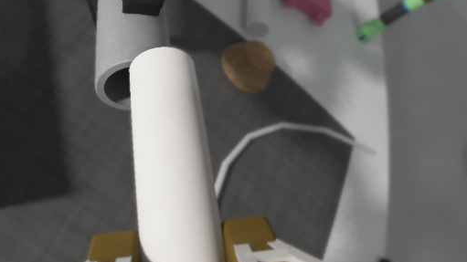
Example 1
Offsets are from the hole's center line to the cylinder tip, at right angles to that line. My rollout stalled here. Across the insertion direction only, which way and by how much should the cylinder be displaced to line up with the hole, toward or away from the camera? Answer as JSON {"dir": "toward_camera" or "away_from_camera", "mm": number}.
{"dir": "away_from_camera", "mm": 7.2}

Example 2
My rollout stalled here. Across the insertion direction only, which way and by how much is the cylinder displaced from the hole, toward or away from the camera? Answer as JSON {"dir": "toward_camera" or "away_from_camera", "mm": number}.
{"dir": "toward_camera", "mm": 7.2}

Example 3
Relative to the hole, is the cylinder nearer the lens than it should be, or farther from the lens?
Nearer

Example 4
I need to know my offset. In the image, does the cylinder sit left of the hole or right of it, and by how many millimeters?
Right of it, 7.0 mm

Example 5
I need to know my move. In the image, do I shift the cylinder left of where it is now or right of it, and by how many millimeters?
Left of it, 7.0 mm
